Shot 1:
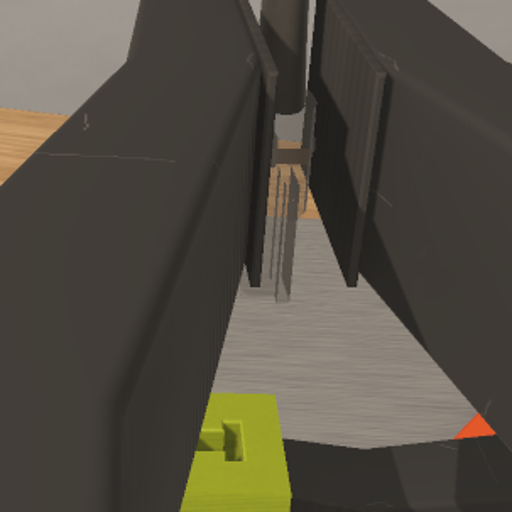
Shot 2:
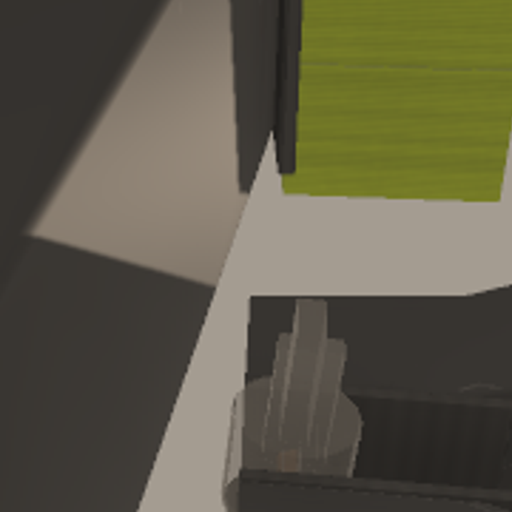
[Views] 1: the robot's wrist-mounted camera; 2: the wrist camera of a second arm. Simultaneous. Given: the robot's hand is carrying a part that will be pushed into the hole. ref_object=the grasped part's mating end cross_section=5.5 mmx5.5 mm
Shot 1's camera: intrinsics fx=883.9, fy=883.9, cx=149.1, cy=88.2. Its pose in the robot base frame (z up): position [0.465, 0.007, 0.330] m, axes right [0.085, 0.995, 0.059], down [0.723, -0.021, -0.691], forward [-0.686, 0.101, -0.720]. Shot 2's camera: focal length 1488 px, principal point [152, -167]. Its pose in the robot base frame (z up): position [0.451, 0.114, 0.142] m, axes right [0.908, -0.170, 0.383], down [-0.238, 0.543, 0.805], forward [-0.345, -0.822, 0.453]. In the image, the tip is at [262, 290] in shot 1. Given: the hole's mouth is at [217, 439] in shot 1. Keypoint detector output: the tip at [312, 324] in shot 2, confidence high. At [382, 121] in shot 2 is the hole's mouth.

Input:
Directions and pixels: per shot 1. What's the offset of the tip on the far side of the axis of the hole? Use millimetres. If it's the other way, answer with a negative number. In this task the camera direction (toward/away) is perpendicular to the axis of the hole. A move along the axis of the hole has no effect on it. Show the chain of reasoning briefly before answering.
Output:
Shot 1: tip at [262, 290], hole at [217, 439]
Shot 2: tip at [312, 324], hole at [382, 121]
Let g be the gap along the axis, d the offset away from shot 1's camera, and s the offset to the right in shot 1
s ≈ 3.9 mm
In shot 1 it looks 17.2 mm out along the axis: 0.7 g + 0.71 d - 0.02 s = 17.2
In shot 2 it looks -4.1 mm across the axis (right is positive): -0.96 d + 0.27 s = -4.1
Solving: g = 19.2 mm, d = 5.4 mm
Answer: 5.4
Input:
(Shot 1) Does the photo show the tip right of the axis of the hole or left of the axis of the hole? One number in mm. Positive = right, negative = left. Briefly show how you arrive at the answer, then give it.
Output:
Tip at [262, 290], hole at [217, 439]
Gap along the axis ≈ 19.1 mm
Pushed straight in, it lands at [251, 412]
Its miss has a component of 31.4 px right
Scale that way ≈ 7.96 px/mm
Offset = 31.4 / 7.96 = 3.9 mm
Answer: 3.9
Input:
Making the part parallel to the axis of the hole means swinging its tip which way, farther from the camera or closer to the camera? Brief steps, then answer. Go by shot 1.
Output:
Tip at [262, 290]
30 mm back along its center line: [280, 54]
If it were straight, that would be at [283, 60]
The difference has a component of 6.3 px farther from the camera
At about 3.41 px/mm, that's 6.3 / 3.41 = 1.8 mm
Its rear end leans asin(1.8 / 30) = 3° that way, so its tip points closer to the camera
Answer: Farther
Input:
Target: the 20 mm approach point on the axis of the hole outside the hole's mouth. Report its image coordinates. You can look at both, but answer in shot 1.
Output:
[226, 309]
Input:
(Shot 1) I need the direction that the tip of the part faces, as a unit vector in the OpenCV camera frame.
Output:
[-0.02, 0.94, 0.35]
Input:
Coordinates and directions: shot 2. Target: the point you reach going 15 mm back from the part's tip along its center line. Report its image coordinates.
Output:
[293, 433]
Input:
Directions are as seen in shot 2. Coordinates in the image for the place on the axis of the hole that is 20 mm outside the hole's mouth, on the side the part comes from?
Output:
[365, 289]
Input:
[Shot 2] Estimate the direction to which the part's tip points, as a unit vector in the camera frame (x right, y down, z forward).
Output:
[0.05, -0.83, -0.55]
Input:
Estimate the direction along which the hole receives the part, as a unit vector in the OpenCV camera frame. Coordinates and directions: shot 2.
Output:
[-0.01, -0.84, -0.55]
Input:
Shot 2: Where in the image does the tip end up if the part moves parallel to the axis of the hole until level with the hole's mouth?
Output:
[324, 162]
